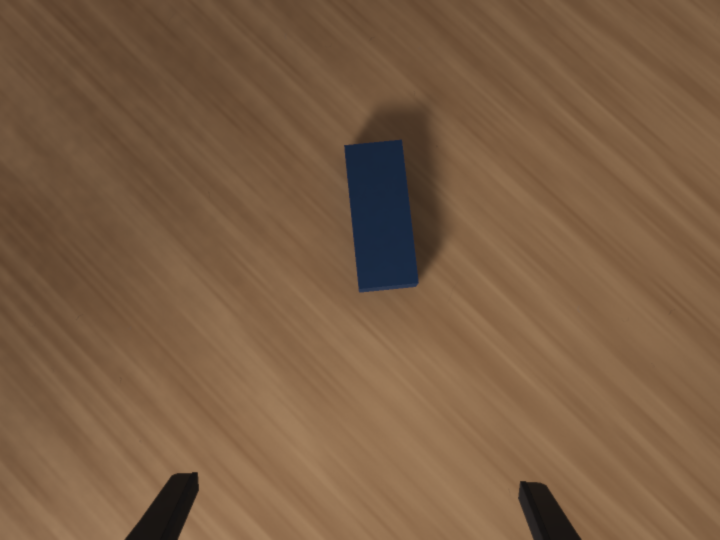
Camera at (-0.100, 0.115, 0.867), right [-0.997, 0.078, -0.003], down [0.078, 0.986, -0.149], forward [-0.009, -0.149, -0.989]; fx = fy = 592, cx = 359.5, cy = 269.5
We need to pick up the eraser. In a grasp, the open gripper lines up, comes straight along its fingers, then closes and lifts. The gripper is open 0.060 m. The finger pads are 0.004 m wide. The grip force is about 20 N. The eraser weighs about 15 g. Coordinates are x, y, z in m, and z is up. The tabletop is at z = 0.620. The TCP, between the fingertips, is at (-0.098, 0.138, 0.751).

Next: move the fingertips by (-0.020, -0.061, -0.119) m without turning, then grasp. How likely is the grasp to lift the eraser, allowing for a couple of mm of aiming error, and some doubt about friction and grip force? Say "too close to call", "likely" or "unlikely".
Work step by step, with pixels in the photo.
Open fingertips: (322, 258) and (471, 262)
Their height above the table: 0.012 m
Way in: clear.
The fingers overlap it by 0.002 m from their tips.
Width at the pads: 0.024 m
Once gripped, the pads press on it about 10° from head-on.
Weight: about 15 g
Center of mass: (380, 216)
The pads can hold that.
Answer: likely

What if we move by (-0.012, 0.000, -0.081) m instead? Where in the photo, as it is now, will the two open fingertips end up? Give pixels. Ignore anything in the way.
(304, 426) and (490, 431)

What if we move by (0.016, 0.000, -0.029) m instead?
(165, 460) and (418, 467)

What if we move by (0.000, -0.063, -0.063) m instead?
(246, 228) and (441, 232)
